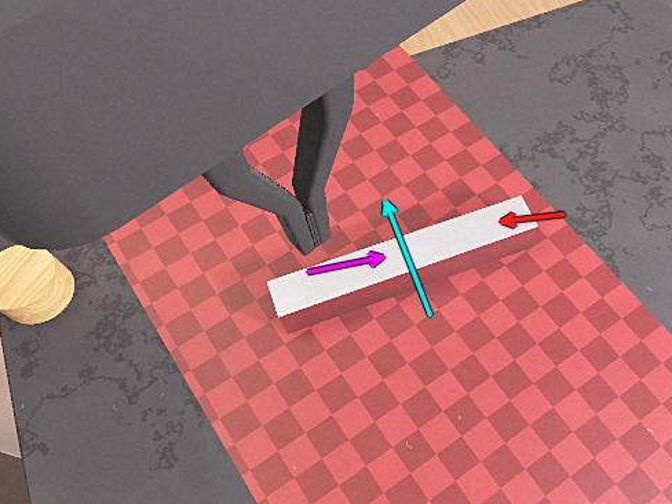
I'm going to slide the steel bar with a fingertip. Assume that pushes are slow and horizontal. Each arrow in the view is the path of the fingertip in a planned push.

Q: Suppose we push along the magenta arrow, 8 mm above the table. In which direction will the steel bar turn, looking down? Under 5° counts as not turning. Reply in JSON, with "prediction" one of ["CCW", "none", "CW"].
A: {"prediction": "none"}
